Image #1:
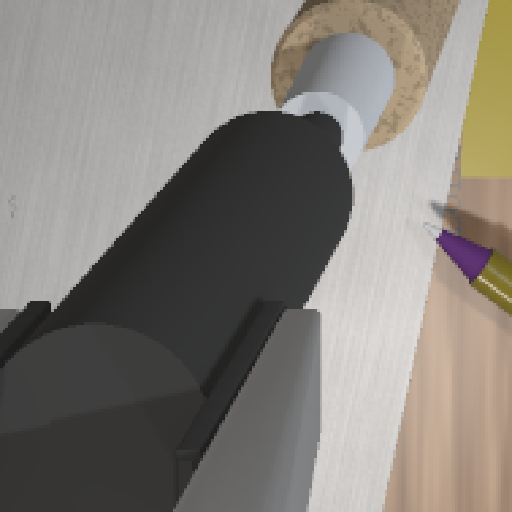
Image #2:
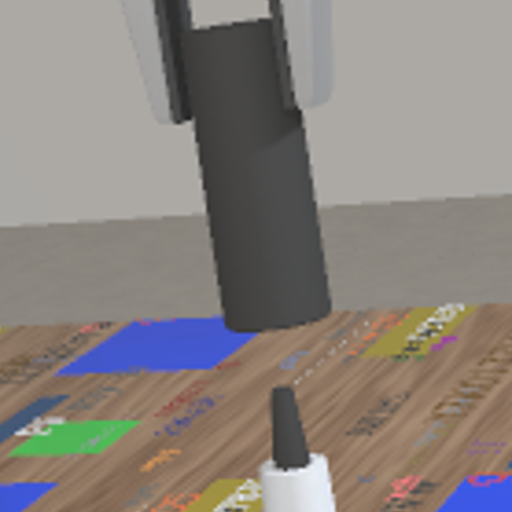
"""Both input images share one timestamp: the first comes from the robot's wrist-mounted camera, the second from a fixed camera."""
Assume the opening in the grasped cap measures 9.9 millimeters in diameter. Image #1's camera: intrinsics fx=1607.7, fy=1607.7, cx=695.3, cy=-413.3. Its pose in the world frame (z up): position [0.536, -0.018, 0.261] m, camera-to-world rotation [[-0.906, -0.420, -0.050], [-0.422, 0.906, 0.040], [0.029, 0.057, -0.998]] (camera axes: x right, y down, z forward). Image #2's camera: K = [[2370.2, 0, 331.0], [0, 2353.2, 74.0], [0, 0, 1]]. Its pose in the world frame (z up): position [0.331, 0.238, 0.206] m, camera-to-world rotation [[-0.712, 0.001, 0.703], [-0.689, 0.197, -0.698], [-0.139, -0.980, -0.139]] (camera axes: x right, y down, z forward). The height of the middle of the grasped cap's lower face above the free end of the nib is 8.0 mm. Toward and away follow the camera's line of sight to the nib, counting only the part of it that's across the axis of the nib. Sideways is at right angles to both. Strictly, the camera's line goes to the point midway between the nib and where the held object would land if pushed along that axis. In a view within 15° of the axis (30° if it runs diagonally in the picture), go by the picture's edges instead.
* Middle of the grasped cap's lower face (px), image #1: [269, 194]
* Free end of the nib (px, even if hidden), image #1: [293, 183]
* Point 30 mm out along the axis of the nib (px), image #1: [191, 378]
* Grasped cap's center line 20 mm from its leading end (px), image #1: [190, 307]
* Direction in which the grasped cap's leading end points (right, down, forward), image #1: [0.00, 0.00, 1.00]
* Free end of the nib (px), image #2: [281, 388]
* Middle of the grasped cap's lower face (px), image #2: [278, 320]
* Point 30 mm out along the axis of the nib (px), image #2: [246, 151]
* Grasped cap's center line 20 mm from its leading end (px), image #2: [254, 161]
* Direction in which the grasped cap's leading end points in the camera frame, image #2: [0.15, 0.99, 0.08]
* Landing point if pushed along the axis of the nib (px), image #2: [288, 382]
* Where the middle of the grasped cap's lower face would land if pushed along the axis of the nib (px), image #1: [292, 152]

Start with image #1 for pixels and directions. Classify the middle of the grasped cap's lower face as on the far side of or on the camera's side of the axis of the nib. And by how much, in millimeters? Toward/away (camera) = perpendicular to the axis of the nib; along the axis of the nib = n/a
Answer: 2.3 mm to the camera's side

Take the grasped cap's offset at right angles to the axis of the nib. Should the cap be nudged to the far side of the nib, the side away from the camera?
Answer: Yes

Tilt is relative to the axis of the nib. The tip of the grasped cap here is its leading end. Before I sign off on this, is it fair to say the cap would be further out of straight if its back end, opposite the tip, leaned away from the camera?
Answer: No

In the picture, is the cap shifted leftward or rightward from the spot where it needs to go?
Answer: It's shifted leftward.

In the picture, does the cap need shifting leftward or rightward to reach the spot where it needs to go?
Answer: It needs shifting rightward.
